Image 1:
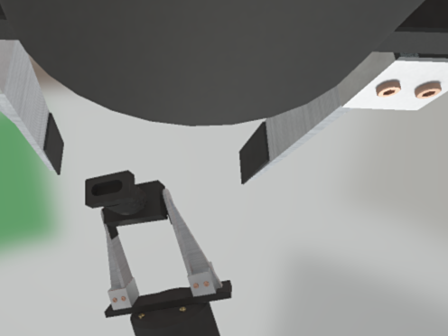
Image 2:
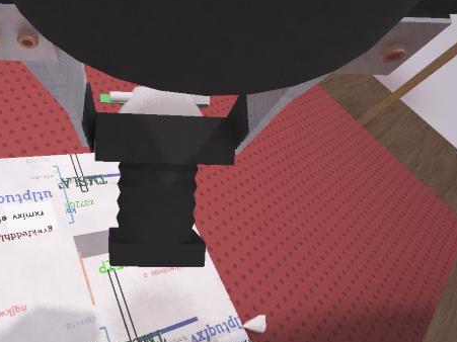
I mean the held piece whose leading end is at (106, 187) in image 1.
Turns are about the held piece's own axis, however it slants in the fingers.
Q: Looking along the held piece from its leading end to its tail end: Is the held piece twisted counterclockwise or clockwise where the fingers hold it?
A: Clockwise

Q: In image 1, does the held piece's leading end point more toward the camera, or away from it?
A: Toward

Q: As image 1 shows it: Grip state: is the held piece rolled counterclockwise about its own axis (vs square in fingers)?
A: No

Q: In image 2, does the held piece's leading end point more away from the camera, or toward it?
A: Away
